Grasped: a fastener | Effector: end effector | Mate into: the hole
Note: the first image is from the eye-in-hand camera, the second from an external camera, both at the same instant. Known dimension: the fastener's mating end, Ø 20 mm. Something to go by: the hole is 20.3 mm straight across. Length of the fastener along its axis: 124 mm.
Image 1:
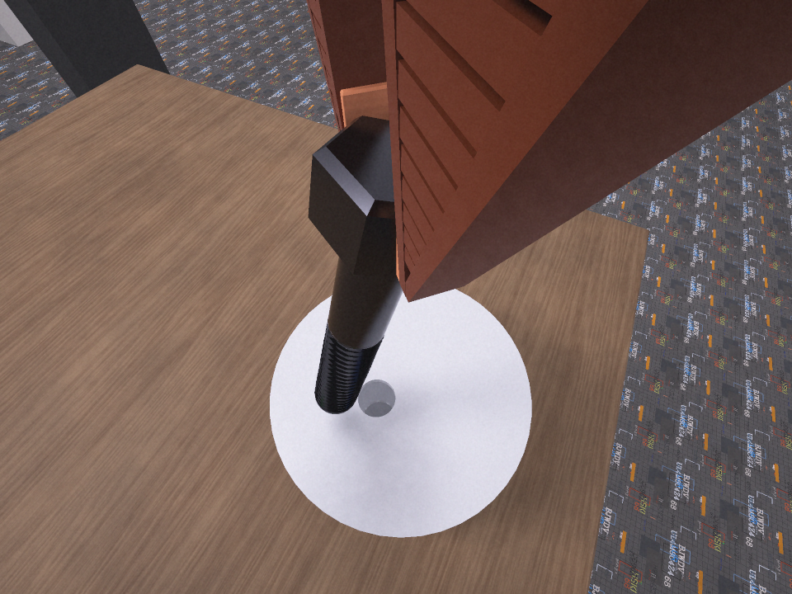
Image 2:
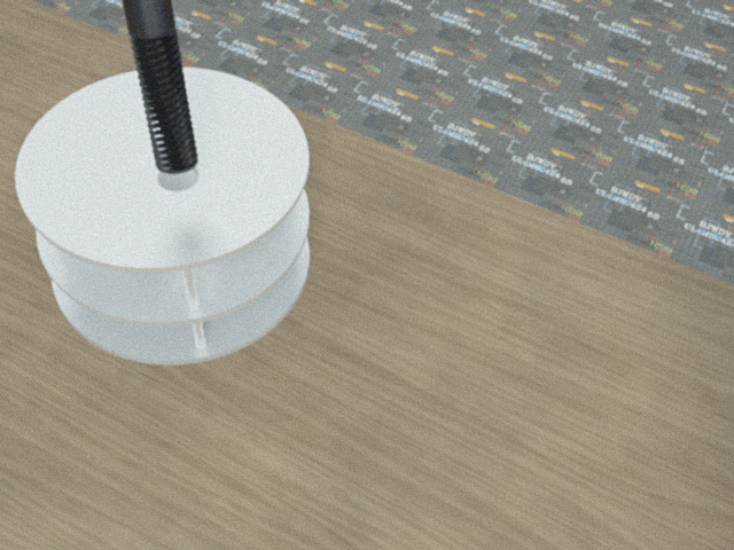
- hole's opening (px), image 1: (376, 397)
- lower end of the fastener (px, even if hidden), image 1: (335, 394)
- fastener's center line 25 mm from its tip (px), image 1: (342, 371)
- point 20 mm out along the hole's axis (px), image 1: (375, 386)
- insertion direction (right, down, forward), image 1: [-0.01, 0.53, 0.85]
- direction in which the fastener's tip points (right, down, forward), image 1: [-0.24, 0.58, 0.78]
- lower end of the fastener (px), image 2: (177, 164)
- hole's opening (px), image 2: (178, 176)
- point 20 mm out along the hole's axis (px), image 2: (173, 146)
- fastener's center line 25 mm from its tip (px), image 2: (168, 113)
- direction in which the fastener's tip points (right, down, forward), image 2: [0.03, 0.80, 0.60]
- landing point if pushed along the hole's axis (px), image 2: (184, 204)
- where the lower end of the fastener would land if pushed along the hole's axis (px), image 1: (342, 408)
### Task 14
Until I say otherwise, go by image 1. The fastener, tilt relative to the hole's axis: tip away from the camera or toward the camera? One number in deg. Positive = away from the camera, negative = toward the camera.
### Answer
0
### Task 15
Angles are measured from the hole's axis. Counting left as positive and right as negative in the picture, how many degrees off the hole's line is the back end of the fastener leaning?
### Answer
-15°
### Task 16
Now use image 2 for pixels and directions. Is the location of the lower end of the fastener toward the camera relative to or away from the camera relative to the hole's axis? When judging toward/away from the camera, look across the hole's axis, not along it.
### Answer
toward
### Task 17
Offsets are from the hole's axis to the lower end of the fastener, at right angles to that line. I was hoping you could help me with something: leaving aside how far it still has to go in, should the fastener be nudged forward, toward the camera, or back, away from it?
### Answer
back
